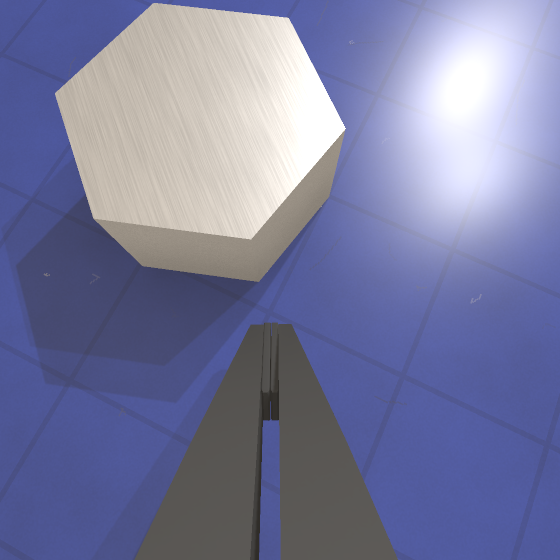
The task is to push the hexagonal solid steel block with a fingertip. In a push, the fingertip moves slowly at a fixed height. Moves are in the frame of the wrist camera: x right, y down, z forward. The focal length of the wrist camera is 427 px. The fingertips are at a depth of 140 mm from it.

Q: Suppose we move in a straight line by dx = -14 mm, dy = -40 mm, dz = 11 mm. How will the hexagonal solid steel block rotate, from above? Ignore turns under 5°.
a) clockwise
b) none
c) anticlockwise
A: b

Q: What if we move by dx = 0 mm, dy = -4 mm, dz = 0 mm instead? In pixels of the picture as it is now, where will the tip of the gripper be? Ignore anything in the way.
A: [271, 322]
